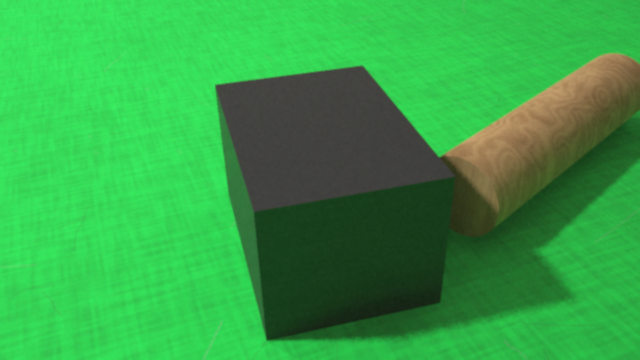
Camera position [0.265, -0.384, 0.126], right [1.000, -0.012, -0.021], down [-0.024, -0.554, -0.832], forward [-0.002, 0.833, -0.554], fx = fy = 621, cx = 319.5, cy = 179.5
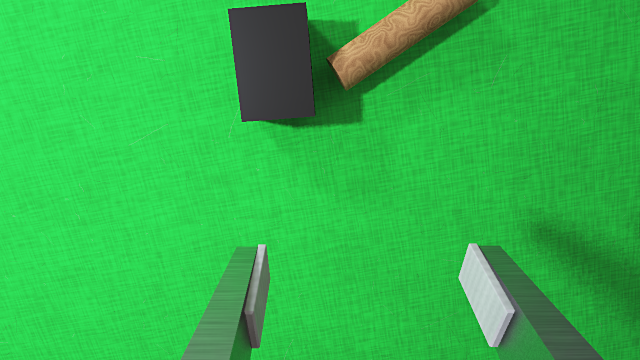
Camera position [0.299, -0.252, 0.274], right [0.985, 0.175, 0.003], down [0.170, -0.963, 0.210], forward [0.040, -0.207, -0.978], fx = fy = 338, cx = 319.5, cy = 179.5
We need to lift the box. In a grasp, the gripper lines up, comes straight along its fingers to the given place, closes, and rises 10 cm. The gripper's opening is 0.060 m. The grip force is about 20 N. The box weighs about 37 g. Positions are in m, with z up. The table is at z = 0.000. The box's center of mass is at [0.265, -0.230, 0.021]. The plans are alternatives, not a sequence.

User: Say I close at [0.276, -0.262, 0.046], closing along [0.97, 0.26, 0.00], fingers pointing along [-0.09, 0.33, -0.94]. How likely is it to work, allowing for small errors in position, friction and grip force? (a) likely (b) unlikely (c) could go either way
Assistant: b

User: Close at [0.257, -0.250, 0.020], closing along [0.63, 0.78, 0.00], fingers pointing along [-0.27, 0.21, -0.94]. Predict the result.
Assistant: A finger hits the box on the way in.

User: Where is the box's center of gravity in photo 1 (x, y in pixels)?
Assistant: [320, 186]
